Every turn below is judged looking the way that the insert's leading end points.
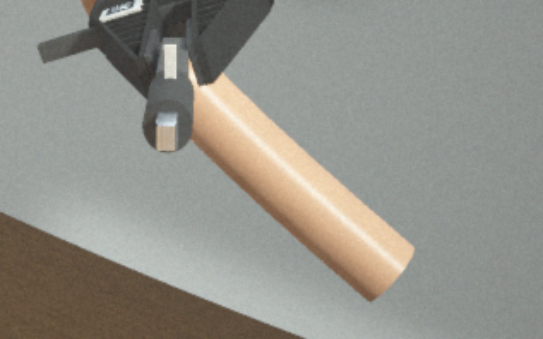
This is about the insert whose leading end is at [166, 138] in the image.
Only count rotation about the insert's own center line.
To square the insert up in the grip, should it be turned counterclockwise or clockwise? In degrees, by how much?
17° clockwise
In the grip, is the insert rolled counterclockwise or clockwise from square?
Counterclockwise
